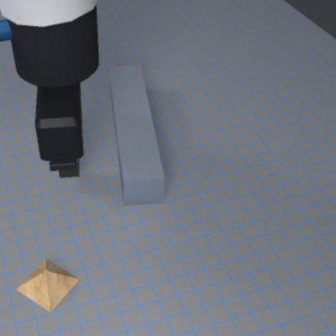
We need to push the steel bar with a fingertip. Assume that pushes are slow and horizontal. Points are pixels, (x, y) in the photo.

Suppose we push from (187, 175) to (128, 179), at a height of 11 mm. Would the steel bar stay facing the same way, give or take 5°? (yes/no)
no
